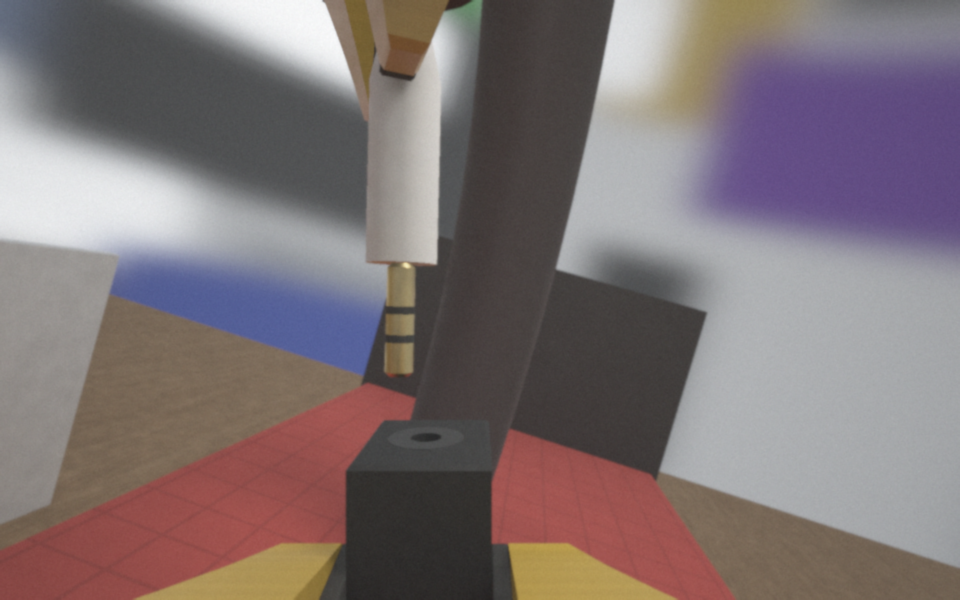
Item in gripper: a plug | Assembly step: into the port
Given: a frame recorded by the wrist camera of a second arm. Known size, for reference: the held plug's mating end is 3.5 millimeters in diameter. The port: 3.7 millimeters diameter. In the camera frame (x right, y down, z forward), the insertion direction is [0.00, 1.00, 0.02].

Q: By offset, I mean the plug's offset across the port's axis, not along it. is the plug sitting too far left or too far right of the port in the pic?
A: too far left
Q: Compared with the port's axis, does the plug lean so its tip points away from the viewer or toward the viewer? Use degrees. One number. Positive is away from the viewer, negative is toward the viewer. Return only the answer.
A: 0
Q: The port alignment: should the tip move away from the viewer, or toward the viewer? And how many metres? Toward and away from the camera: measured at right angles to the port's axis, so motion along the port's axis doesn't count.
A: 0.0036 m toward
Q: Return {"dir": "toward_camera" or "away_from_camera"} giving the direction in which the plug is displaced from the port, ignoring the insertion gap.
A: {"dir": "away_from_camera"}
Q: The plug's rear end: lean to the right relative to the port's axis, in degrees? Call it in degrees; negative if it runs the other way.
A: 1
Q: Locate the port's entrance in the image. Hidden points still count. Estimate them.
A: [426, 437]
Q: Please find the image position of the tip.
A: [398, 375]
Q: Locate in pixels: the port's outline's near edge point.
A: [426, 442]
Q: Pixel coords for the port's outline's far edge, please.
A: [425, 433]
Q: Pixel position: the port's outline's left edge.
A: [410, 438]
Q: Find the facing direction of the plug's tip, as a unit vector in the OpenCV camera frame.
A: [-0.03, 1.00, 0.01]
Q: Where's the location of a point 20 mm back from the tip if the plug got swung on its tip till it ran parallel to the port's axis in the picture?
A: [398, 215]
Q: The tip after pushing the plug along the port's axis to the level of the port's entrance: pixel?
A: [398, 430]
